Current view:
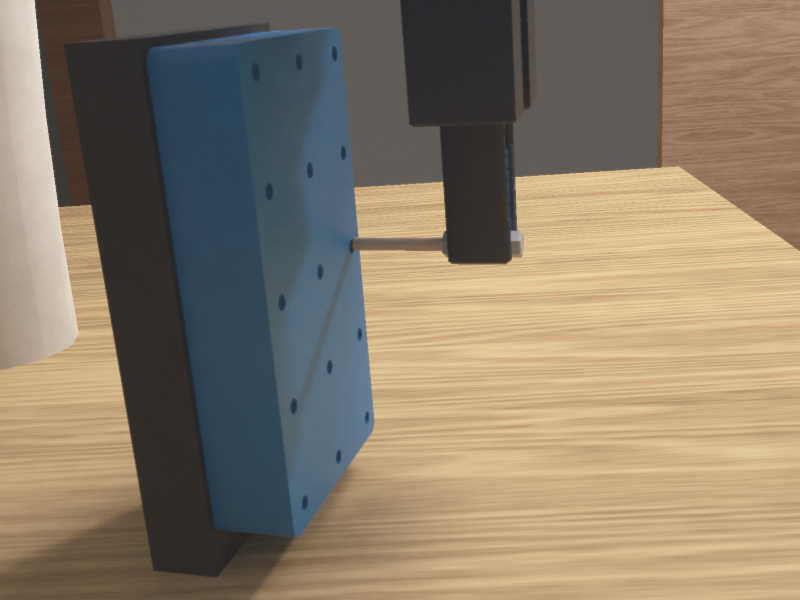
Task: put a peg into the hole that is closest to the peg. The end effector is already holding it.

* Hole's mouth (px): [351, 246]
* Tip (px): [353, 244]
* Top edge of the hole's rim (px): [351, 239]
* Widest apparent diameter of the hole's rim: 14 px
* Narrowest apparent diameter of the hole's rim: 5 px
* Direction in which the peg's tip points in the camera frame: [-0.96, -0.02, 0.28]
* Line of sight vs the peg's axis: 71°
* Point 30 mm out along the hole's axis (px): [438, 246]
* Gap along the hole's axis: 0.1 mm
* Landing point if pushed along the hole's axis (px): [352, 244]
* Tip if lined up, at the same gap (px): [352, 246]
